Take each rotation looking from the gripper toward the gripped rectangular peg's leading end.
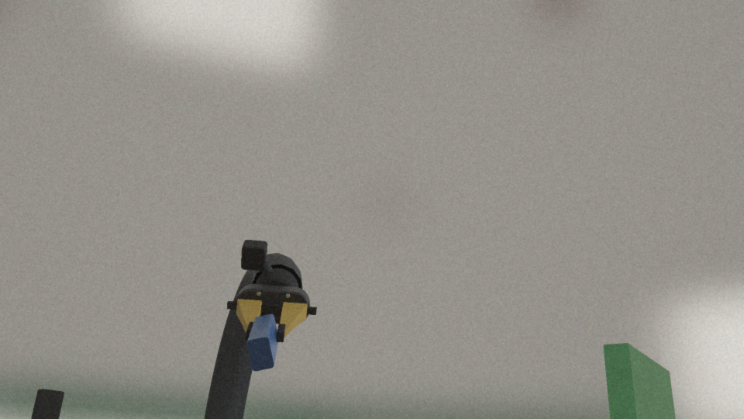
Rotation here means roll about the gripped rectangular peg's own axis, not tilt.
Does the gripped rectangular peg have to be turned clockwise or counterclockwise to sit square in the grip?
counterclockwise
